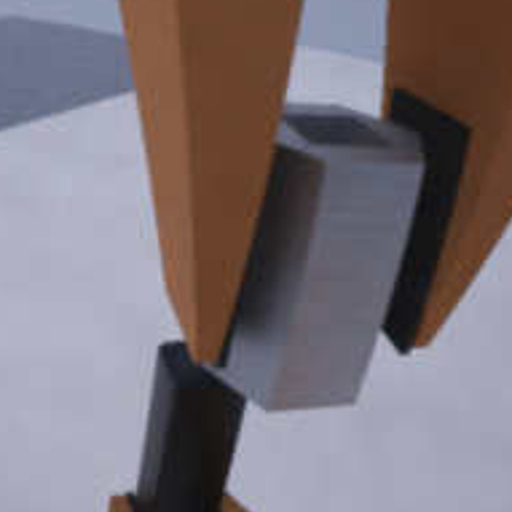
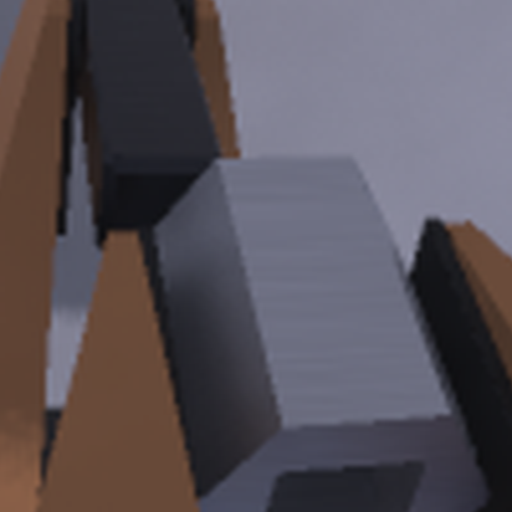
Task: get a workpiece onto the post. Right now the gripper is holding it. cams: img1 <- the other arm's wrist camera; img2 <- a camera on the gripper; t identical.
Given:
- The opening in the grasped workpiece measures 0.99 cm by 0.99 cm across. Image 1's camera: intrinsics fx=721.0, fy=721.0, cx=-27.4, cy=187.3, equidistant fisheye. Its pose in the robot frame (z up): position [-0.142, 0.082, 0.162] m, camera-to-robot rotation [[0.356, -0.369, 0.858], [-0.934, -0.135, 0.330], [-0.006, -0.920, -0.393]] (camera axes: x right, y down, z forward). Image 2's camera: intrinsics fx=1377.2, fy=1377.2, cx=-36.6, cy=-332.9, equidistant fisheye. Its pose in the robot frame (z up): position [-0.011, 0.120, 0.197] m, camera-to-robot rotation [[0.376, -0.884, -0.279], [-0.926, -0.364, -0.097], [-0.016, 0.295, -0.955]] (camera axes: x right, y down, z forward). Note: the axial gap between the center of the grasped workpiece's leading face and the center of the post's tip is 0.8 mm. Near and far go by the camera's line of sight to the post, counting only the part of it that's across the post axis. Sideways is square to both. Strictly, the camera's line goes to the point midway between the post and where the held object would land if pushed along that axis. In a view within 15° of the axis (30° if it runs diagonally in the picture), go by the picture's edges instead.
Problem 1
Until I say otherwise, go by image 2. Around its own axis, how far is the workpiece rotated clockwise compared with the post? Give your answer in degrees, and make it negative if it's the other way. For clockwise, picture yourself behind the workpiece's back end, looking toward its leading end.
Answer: 0
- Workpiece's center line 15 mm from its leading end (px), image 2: [302, 376]
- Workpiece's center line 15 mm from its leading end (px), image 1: [311, 245]
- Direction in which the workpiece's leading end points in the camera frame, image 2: [0.01, -0.29, 0.96]
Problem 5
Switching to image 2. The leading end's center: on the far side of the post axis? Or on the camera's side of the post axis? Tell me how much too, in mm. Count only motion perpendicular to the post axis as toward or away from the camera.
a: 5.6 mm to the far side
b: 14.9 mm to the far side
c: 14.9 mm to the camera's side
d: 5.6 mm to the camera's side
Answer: a
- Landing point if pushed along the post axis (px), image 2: [265, 239]
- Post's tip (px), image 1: [204, 356]
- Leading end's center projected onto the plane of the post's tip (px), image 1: [282, 365]
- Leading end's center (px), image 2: [267, 245]
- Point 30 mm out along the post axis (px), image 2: [213, 486]
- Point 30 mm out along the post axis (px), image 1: [237, 103]
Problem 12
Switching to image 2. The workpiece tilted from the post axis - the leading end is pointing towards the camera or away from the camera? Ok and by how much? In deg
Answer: 4° towards
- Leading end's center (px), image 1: [283, 360]
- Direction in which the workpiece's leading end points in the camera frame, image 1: [0.00, 0.92, 0.39]
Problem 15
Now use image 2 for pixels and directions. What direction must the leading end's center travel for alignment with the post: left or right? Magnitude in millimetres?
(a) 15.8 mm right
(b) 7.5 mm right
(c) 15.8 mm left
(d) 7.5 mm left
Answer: d
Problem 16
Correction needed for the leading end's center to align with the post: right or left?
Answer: Left
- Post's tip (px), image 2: [160, 211]
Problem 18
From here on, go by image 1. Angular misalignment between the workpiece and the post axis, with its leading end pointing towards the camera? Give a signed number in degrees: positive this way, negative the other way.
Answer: -3
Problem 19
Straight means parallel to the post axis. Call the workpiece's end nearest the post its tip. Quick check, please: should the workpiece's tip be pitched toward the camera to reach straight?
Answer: Yes
